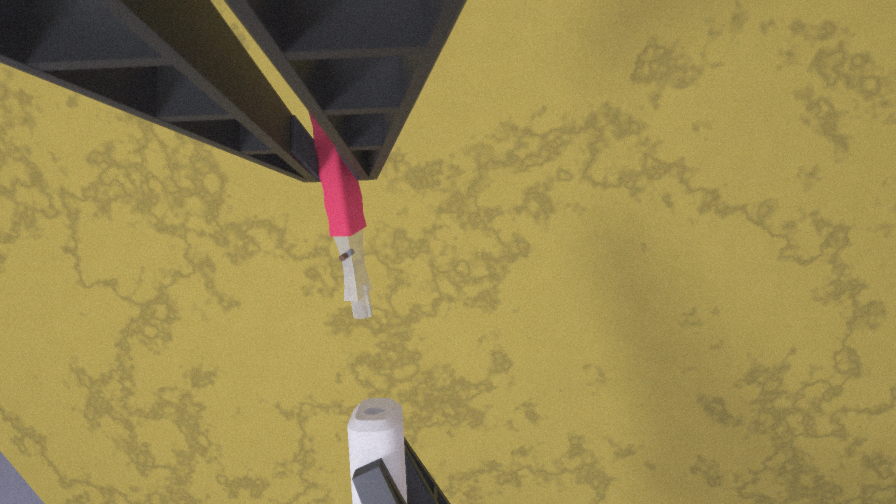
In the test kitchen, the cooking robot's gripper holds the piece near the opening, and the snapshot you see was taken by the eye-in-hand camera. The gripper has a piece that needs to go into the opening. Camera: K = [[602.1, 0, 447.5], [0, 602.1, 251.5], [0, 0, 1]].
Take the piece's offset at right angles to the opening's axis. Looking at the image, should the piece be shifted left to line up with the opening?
No

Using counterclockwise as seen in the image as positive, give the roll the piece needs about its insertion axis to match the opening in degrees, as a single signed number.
20

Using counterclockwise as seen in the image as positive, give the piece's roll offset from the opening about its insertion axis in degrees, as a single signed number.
-20

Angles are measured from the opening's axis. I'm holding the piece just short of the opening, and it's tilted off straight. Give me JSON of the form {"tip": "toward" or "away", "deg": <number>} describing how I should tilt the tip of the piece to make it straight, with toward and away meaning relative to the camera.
{"tip": "toward", "deg": 9}

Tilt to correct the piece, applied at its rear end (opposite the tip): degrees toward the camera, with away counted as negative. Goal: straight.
-9°

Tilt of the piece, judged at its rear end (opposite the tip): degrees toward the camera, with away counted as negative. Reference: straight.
9°

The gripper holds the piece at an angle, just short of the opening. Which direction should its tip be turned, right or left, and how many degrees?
Left, 5 degrees

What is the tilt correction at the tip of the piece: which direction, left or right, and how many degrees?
Left, 5°
